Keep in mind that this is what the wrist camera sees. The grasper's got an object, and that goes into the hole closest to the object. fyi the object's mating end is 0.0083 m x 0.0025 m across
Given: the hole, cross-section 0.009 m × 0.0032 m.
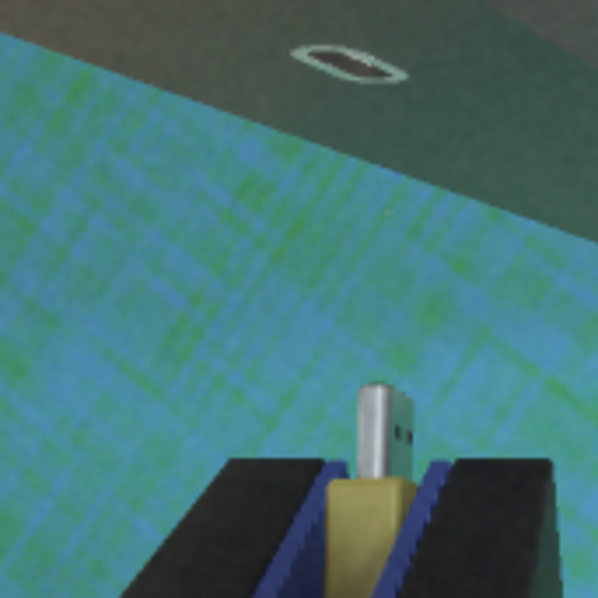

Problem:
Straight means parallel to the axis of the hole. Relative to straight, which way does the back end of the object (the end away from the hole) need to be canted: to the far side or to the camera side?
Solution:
Far side
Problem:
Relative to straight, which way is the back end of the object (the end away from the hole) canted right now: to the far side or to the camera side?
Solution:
Camera side
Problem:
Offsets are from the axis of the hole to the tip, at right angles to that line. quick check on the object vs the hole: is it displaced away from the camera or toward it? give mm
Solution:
away from the camera, 5.9 mm
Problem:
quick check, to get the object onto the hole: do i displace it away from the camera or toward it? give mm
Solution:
toward the camera, 5.9 mm
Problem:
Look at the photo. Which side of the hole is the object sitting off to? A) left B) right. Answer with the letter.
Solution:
B
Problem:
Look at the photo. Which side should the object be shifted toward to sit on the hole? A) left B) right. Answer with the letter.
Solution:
A
